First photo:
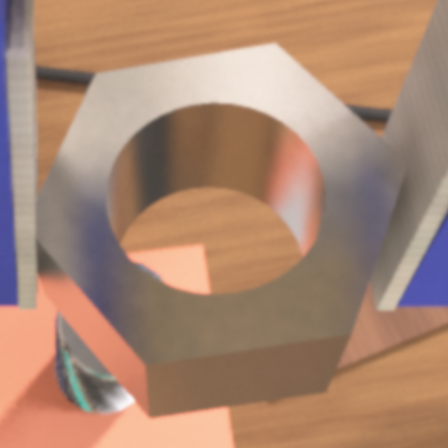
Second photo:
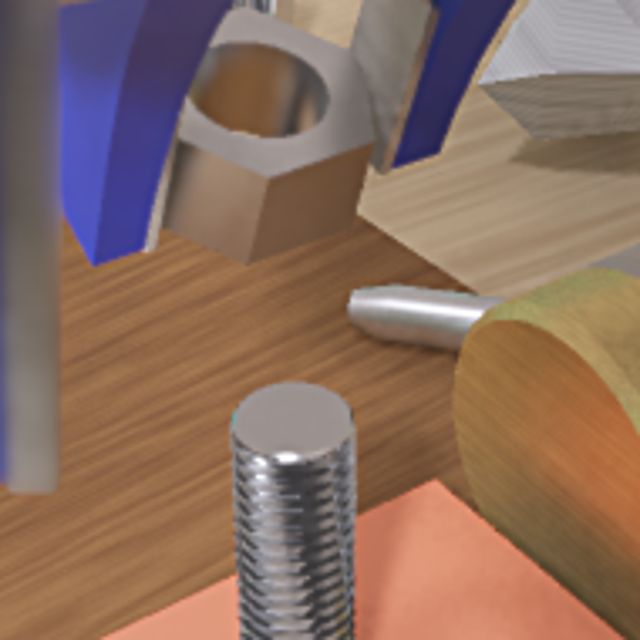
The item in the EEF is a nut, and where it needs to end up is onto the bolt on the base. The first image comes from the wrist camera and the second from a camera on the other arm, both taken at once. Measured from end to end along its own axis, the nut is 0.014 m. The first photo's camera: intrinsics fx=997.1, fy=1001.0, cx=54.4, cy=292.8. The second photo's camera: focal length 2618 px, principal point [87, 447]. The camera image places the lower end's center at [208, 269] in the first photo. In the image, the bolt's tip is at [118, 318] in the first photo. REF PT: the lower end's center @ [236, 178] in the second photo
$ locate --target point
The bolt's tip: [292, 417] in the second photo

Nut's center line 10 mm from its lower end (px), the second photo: [251, 113]
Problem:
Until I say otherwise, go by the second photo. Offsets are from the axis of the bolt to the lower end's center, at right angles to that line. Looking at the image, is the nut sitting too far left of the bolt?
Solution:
Yes
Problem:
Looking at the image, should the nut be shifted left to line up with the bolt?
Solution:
No
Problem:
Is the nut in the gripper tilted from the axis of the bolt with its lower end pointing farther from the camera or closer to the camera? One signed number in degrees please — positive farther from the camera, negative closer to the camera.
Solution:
8
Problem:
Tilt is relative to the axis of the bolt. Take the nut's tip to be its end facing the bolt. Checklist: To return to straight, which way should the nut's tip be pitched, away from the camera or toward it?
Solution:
The tip should be pitched 8° toward the camera.
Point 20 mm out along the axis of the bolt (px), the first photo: [130, 285]
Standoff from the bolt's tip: 37 mm
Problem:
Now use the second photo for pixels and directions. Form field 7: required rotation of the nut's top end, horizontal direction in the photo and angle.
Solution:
Left, 11°
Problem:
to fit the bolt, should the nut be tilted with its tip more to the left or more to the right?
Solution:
right
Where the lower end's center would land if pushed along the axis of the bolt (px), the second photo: [244, 423]
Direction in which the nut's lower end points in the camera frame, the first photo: [0.11, 0.40, 0.91]
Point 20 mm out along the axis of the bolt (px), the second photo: [290, 288]
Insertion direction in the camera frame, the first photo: [0.00, 0.20, 0.98]
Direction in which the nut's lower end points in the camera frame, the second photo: [-0.13, 0.67, 0.74]
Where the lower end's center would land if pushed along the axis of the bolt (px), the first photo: [164, 335]
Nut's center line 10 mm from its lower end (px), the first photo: [212, 216]
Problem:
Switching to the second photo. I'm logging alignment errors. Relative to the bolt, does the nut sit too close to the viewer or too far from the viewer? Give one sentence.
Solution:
It sits too close to the viewer.
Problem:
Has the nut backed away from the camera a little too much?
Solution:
No
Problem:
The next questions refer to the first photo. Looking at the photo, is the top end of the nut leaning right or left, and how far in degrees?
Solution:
Left, 6°
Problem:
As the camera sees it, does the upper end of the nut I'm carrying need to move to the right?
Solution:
Yes
